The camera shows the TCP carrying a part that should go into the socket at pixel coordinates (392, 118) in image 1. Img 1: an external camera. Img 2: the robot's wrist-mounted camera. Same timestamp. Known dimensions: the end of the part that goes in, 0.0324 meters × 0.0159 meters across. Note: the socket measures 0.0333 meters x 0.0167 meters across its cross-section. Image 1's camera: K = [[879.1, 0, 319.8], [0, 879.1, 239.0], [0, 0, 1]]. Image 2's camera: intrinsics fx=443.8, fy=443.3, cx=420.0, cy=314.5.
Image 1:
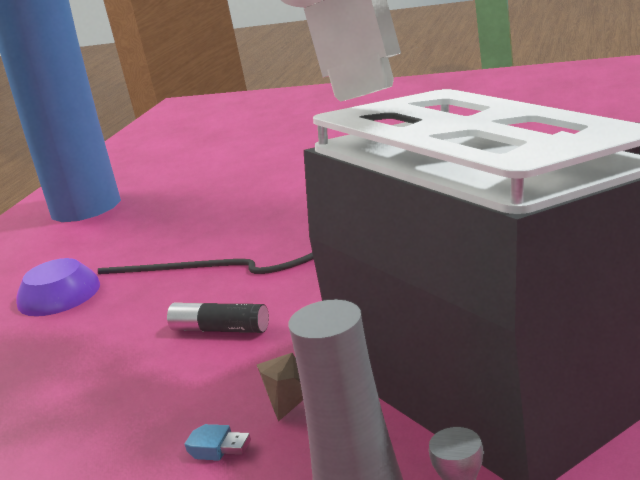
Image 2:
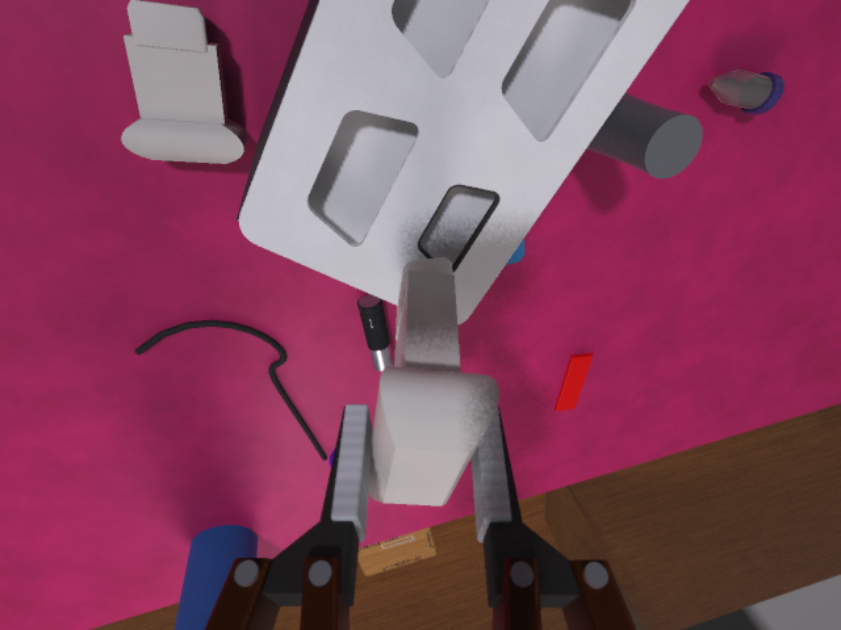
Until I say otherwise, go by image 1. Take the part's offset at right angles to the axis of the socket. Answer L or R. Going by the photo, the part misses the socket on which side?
L
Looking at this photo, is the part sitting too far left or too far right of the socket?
It's sitting too far left.
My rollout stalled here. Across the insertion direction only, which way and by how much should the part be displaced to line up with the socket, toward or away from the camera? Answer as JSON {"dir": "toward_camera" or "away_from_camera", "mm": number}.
{"dir": "toward_camera", "mm": 19}
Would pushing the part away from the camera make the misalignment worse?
Yes
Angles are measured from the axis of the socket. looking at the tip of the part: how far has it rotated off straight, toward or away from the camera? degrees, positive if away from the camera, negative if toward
-12.6°
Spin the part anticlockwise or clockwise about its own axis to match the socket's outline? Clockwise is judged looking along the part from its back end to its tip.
clockwise
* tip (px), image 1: (369, 93)
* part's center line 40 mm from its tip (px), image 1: (347, 15)
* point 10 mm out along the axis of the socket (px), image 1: (392, 98)
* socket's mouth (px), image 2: (455, 227)
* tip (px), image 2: (422, 285)
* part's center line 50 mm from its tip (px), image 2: (421, 408)
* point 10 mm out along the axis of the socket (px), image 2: (460, 237)
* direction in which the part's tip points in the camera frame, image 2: [0.01, -0.75, 0.66]
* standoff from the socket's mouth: 9 mm
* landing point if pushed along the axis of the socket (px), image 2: (419, 274)
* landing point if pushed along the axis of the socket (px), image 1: (369, 111)
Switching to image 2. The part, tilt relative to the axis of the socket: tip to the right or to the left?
right
